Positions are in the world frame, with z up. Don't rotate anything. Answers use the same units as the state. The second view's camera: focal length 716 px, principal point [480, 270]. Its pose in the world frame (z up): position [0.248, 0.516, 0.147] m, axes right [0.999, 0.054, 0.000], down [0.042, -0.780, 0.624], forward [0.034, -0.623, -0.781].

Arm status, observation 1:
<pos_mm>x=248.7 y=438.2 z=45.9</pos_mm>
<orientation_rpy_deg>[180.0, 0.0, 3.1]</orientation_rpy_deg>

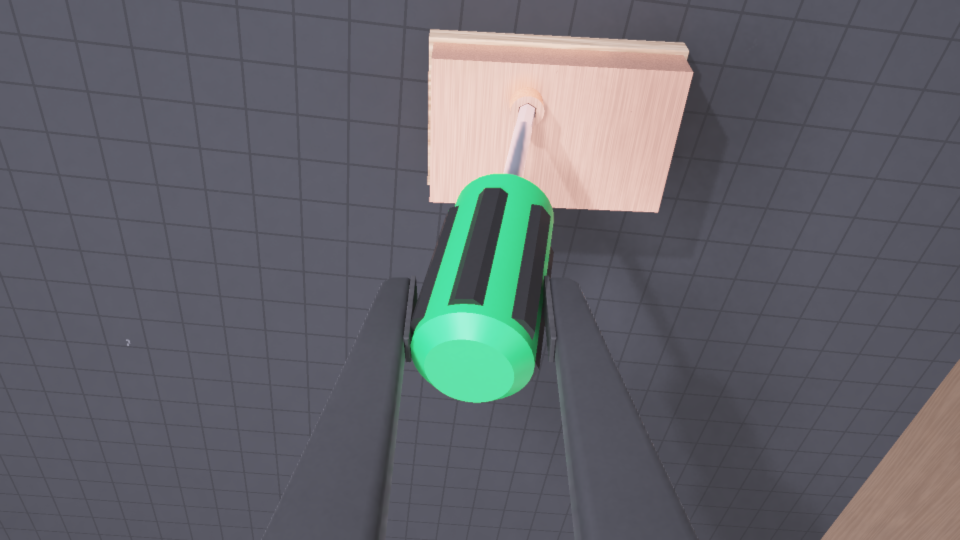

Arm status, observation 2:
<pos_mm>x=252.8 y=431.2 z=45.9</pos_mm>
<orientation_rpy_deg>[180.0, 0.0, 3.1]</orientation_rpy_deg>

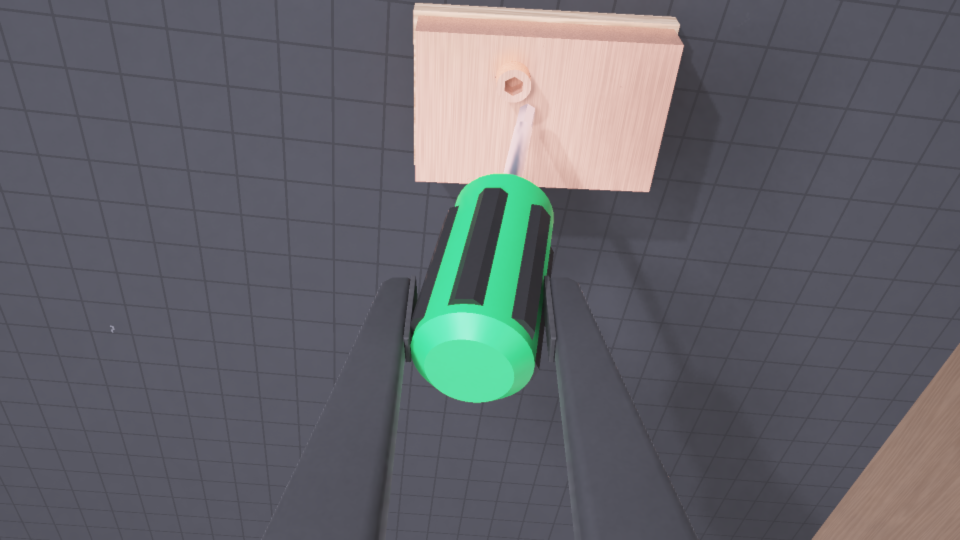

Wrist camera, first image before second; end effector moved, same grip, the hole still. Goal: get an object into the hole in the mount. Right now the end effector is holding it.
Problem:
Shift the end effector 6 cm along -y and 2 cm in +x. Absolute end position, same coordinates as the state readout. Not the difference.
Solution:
x=272.8 y=371.2 z=45.9
